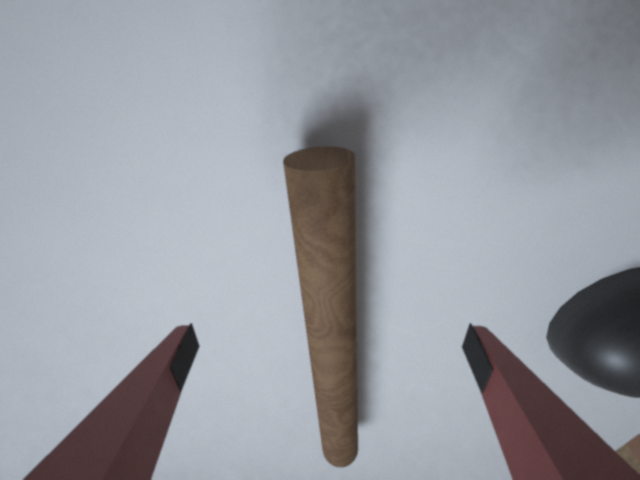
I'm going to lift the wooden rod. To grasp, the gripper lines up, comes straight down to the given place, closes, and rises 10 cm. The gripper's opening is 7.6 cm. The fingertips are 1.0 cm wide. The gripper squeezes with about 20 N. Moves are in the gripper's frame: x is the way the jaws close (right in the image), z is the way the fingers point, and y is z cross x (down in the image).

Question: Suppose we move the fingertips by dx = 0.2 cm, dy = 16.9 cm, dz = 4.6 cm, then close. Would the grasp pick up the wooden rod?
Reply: No
